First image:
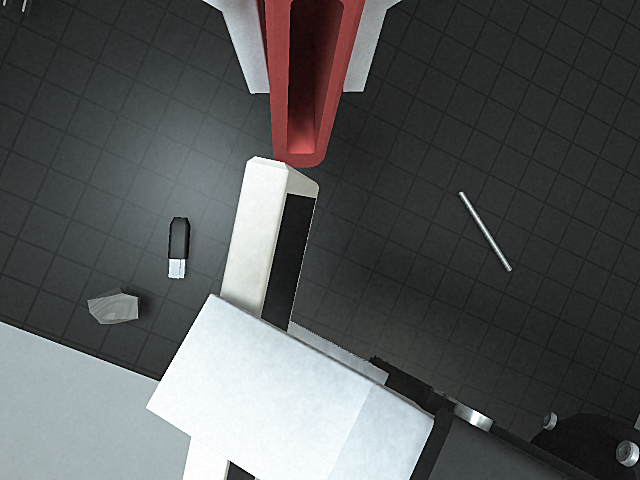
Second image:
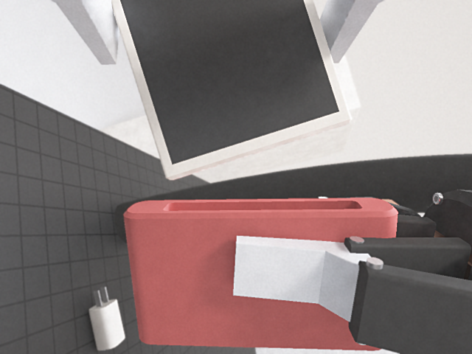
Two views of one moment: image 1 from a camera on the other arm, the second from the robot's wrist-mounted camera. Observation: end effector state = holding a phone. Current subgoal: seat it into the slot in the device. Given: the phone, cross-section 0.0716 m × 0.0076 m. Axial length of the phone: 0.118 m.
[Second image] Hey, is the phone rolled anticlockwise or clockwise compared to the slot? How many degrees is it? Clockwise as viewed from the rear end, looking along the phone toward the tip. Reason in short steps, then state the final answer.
Across its tip, its midline runs from (171, 180) to (346, 124)
Matched to the slot, that would run from (174, 179) to (350, 122)
So it's rolled about 8° anticlockwise
=> 8° anticlockwise

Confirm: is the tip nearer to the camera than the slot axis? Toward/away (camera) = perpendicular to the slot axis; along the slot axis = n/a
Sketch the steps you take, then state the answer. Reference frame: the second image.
The second image: tip at (259, 152), slot at (260, 205)
The first image: tip at (295, 173), slot at (306, 100)
Let g be the gap along the axis, d the offset away from the second image's camera, and s the offset to the right in the second image
s ≈ 0.2 mm
In the second image it looks 20.0 mm out along the axis: 0.95 g + 0.32 d = 20.0
In the first image it looks -3.1 mm across the axis (right is positive): -1.0 d + 0.05 s = -3.1
Solving: g = 20.0 mm, d = 3.1 mm
=> no

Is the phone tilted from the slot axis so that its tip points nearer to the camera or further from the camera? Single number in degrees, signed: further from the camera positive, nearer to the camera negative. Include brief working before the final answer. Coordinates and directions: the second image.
If it were straight, the phone would be seen about 81° from end-on
It's seen about 94° from end-on
Its rear end leans 94 - 81 = 13° further from the camera, so its tip points nearer to the camera
=> -13

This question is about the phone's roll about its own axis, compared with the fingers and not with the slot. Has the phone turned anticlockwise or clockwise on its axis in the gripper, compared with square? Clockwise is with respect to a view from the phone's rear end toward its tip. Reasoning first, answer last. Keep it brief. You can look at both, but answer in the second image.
Across its tip, its midline runs from (171, 180) to (346, 124)
Square in the fingers, that would run from (170, 180) to (345, 124)
So it's rolled about 2° clockwise
=> clockwise

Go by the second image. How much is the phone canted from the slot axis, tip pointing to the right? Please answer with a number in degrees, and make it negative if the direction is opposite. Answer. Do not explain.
16

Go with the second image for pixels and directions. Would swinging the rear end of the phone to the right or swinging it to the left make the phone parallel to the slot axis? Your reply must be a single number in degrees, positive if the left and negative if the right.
-16

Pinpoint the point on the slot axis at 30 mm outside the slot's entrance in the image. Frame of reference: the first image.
(308, 212)

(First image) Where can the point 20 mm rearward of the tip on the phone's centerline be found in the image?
(279, 250)

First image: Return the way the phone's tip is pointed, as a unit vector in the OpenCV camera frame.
[0.22, -0.97, -0.09]

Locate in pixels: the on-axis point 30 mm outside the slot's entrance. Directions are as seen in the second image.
(258, 126)

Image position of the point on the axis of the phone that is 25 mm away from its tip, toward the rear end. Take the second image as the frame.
(239, 88)

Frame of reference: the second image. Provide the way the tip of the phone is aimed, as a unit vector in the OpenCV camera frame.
[0.30, 0.95, -0.01]

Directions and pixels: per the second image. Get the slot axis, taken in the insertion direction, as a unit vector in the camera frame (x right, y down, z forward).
[0.04, 0.97, 0.23]

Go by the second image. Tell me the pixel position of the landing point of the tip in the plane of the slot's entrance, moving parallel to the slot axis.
(260, 203)

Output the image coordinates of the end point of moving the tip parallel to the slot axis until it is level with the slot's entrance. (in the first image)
(294, 99)

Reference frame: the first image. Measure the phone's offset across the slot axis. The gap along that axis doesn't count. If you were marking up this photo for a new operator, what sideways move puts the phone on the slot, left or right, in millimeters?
Right, 3.1 mm

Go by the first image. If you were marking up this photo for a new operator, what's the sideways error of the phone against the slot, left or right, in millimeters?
Left, 3.1 mm

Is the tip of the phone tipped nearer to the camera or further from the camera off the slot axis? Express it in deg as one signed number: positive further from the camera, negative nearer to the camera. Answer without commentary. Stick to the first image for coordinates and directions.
-16
